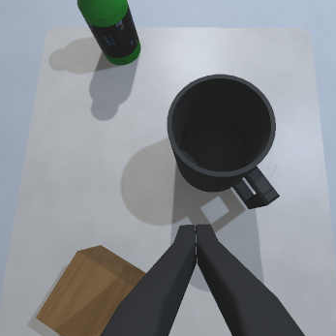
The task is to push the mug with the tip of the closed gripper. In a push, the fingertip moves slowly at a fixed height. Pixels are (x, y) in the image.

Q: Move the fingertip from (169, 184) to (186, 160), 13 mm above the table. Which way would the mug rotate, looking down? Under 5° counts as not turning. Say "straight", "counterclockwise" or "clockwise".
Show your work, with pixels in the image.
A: In the image, it goes mostly up.
The center of mass is at (219, 150). Projected to the push's height, it's at (216, 157).
The push's line passes left of the center of mass.
Pushing up, left of the center of mass, turns it clockwise.
Answer: clockwise
